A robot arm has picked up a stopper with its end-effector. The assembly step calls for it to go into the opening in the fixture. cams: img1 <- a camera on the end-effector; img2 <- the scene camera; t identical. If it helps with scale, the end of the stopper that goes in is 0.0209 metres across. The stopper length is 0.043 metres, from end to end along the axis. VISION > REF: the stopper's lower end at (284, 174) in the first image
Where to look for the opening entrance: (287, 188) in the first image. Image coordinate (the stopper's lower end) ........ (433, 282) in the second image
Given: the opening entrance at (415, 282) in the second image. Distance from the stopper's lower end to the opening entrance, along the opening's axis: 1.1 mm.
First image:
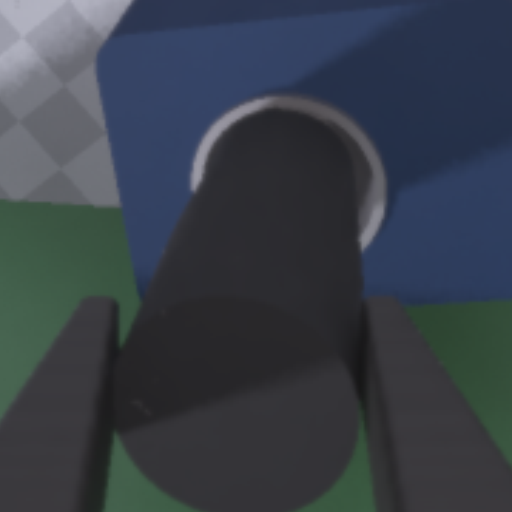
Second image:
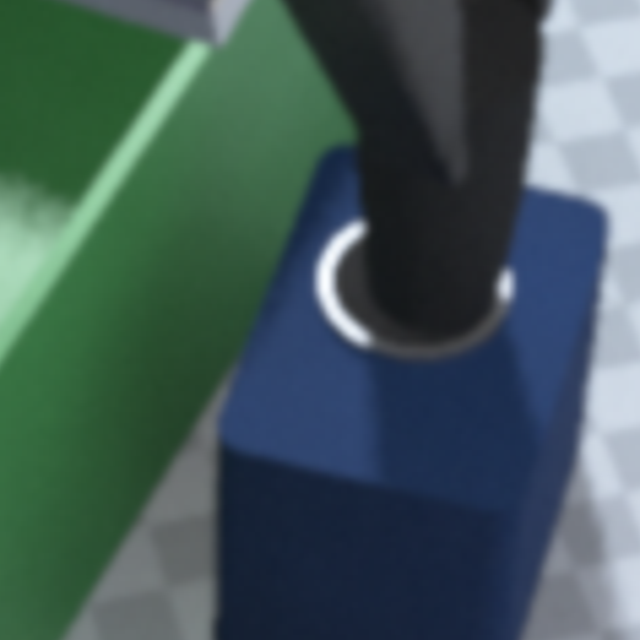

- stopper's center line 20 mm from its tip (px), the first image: (264, 266)
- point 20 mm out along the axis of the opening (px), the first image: (268, 279)
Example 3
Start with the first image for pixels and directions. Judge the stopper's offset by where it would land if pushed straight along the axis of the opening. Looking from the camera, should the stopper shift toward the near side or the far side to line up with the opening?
Far side
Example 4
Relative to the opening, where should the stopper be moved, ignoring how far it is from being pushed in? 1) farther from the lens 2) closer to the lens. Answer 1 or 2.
1
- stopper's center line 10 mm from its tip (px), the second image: (437, 228)
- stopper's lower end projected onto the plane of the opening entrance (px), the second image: (433, 287)
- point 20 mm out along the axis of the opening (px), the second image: (423, 175)
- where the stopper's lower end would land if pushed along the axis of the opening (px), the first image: (285, 170)
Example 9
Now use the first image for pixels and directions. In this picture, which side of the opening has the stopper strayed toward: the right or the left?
It has strayed toward the left.
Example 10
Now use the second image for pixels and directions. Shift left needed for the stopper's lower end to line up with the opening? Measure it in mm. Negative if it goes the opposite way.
+2
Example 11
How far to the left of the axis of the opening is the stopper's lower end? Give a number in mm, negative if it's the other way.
-2
